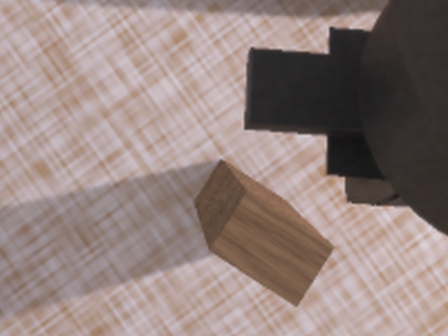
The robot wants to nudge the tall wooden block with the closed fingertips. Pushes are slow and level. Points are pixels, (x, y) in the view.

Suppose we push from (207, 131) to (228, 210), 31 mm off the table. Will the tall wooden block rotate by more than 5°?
Yes.
